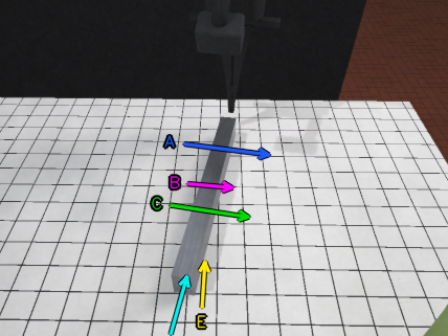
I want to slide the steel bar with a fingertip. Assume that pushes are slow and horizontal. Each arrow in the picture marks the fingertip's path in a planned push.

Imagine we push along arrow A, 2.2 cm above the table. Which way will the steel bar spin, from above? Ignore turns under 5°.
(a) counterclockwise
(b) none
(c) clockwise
c
